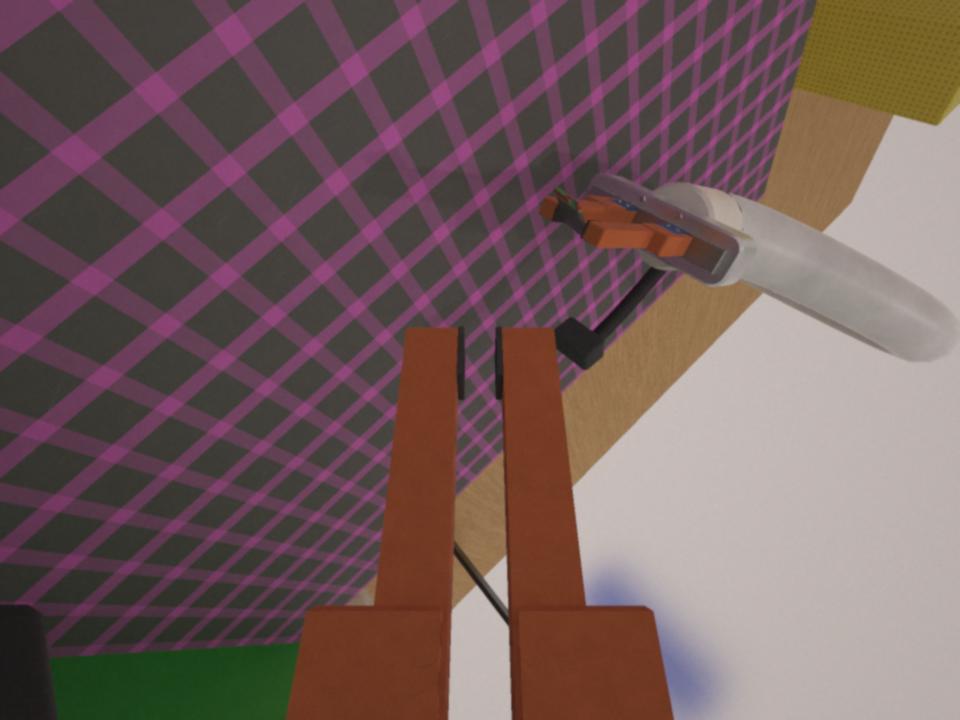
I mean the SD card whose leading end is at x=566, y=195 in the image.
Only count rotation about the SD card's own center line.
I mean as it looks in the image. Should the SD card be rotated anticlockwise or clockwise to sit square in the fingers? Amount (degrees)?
9 degrees anticlockwise
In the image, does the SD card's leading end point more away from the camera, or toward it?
Toward
